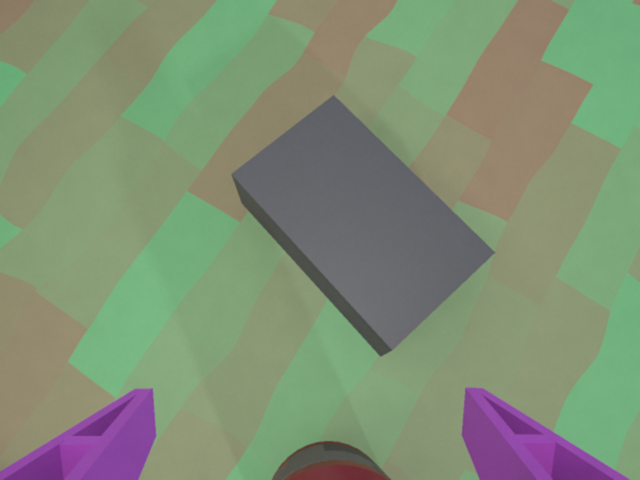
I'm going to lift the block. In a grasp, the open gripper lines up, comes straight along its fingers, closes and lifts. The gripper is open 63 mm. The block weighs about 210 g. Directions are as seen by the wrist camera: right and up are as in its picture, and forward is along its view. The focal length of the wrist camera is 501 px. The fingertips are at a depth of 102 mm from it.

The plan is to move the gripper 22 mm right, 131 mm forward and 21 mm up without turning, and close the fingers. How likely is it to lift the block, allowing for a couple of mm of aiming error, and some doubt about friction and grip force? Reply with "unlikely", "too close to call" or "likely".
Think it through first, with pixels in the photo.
Open fingertips: (294, 270) and (429, 271)
Their height above the table: 16 mm
Way in: a finger hits the block at (444, 301).
Answer: unlikely
